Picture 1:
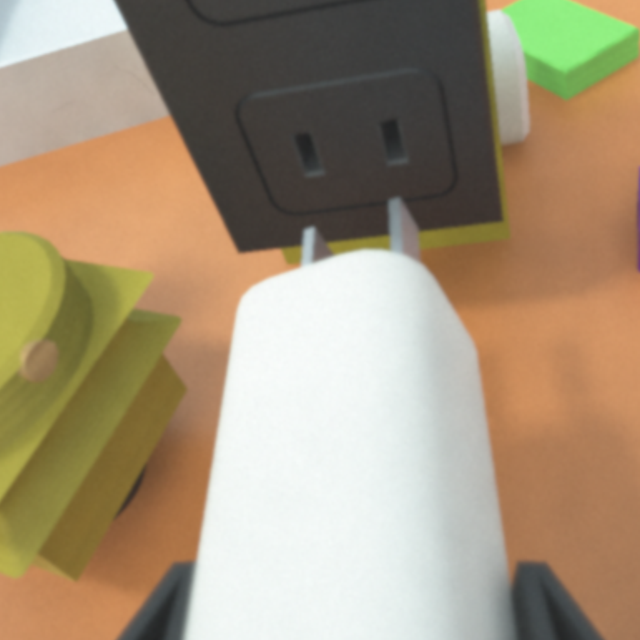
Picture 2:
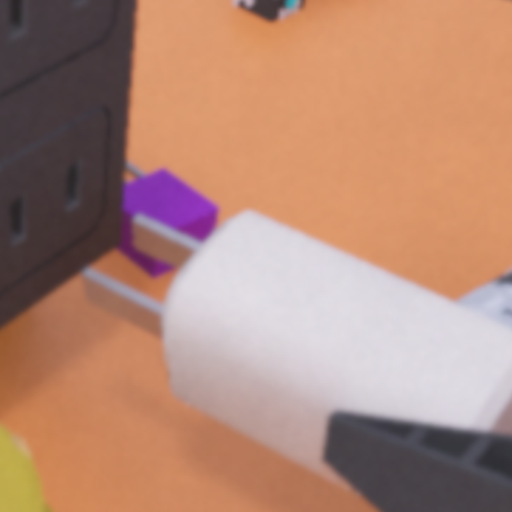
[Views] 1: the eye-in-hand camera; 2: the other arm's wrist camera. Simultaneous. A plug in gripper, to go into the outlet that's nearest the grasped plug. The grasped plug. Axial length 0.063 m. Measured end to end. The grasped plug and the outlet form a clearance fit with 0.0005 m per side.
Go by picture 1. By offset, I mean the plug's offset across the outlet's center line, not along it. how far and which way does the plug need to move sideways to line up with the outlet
2 mm left

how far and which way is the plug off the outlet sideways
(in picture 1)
2 mm right

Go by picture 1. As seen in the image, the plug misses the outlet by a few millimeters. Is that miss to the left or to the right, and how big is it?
To the right, 2 mm

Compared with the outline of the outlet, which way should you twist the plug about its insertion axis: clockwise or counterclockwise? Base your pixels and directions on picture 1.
Twist it clockwise.

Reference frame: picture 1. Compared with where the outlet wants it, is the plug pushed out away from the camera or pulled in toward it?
Pushed out

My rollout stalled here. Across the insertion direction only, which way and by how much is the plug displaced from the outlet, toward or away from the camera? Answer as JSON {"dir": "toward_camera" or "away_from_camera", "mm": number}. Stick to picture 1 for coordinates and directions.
{"dir": "away_from_camera", "mm": 4}

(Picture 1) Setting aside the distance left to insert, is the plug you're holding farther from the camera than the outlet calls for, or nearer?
Farther

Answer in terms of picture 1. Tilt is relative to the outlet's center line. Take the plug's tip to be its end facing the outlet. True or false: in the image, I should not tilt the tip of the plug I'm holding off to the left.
True

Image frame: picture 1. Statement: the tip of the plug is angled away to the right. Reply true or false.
false

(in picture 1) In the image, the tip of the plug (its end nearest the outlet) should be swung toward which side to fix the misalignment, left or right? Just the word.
right

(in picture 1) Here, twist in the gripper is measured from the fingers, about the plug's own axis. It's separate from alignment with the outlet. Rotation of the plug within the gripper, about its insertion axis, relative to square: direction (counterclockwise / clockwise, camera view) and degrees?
counterclockwise, 26°

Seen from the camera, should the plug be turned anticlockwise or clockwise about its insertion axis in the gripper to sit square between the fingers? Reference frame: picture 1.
Clockwise

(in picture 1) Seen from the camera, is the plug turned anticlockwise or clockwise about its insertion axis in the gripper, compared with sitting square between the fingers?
Anticlockwise
